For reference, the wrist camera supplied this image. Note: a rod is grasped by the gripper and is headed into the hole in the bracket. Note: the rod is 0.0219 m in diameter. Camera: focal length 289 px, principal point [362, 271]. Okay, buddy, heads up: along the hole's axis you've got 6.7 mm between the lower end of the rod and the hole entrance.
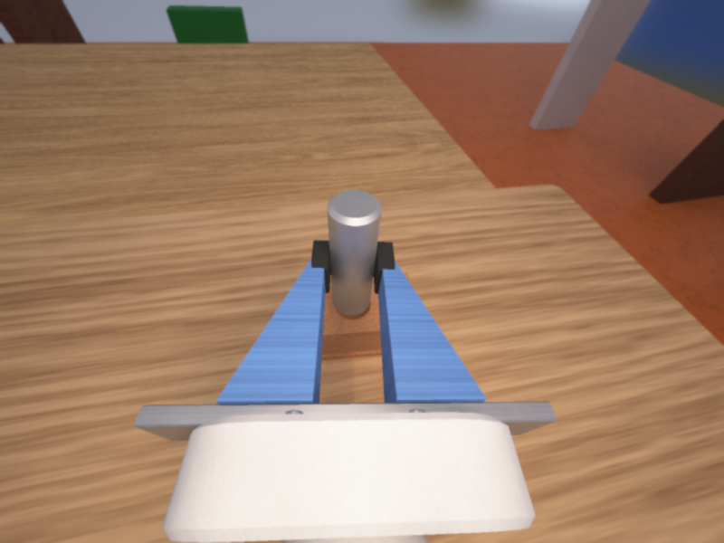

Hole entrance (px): [352, 303]
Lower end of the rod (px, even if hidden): [351, 300]
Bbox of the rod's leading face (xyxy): [336, 288, 366, 313]
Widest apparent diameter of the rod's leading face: 31 px
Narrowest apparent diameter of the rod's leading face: 26 px
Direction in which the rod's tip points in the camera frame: [-0.05, 0.63, 0.78]
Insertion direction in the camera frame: [-0.06, 0.63, 0.78]
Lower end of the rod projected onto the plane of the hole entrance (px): [351, 306]
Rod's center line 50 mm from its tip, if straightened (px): [354, 239]
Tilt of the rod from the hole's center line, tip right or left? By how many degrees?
0 deg
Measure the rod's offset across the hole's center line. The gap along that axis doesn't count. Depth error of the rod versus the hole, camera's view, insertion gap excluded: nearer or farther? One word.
nearer
